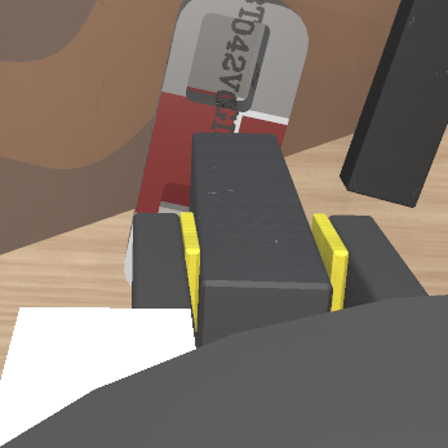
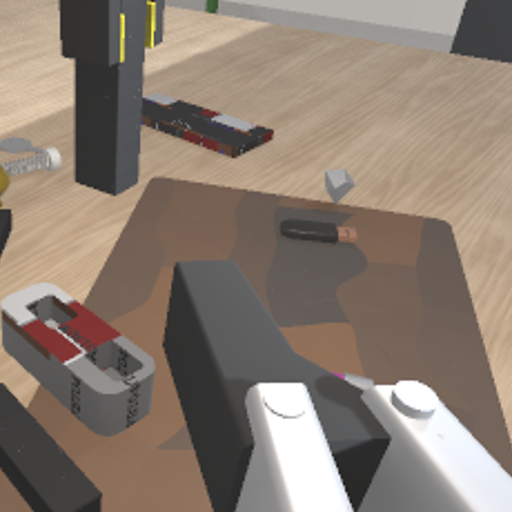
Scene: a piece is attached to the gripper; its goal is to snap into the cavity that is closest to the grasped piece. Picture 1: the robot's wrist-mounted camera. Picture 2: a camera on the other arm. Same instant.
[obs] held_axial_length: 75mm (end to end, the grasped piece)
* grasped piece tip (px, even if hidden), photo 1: x=231, y=186
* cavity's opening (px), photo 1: x=227, y=63
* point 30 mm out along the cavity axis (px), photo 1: x=232, y=81
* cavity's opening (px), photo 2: x=113, y=360
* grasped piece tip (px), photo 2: x=106, y=183
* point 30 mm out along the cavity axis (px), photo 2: x=117, y=308
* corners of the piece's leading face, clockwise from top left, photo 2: x=76, y=182, x=97, y=170, x=137, y=183, x=115, y=196
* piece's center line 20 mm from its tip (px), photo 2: x=107, y=136
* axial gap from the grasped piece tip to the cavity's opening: 87 mm
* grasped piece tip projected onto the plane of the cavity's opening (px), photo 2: x=98, y=348
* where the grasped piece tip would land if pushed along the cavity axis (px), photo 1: x=217, y=102
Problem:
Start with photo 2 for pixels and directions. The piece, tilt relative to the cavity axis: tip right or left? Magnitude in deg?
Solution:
1 degree right
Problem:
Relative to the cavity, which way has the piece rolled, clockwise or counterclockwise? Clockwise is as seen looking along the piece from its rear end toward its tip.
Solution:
counterclockwise
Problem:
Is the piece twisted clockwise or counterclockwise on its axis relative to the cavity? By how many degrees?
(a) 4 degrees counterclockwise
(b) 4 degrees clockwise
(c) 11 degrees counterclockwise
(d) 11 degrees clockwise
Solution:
c
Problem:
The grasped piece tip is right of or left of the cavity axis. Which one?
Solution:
left
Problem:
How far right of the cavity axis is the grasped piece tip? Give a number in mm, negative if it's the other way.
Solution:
-7
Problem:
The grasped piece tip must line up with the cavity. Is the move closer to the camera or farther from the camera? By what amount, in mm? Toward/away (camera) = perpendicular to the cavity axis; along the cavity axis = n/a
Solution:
8 mm closer
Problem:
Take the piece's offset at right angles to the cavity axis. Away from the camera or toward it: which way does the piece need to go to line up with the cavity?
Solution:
toward
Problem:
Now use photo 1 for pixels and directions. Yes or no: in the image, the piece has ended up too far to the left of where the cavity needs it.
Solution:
Yes
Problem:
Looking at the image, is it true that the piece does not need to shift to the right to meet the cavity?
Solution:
No
